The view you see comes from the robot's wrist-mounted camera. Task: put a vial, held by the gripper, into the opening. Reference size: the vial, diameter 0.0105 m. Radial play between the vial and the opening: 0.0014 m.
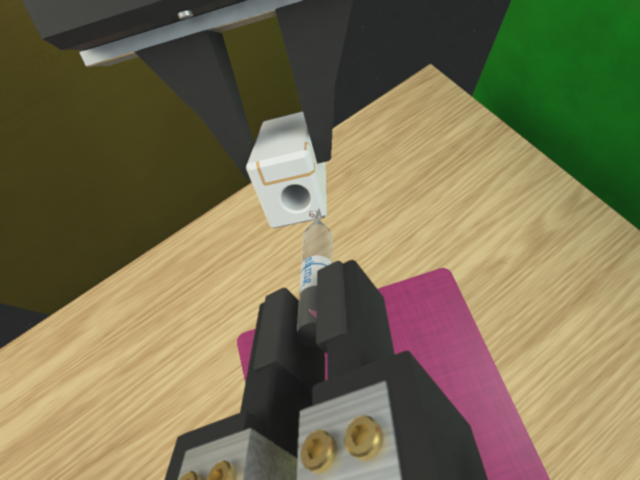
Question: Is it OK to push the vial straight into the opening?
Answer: No. Move the vial 10 mm left and 4 mm to the far side. Then push it straight in.
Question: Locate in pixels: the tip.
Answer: [317, 221]
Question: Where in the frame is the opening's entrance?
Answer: [295, 198]
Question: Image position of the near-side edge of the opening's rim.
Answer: [296, 185]
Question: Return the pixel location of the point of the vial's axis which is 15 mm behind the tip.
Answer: [317, 245]
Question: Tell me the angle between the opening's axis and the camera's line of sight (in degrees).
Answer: 30
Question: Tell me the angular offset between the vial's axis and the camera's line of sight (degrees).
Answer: 34
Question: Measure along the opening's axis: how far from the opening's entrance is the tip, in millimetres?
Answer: 22 mm
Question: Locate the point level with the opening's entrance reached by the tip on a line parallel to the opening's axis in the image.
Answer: [318, 193]
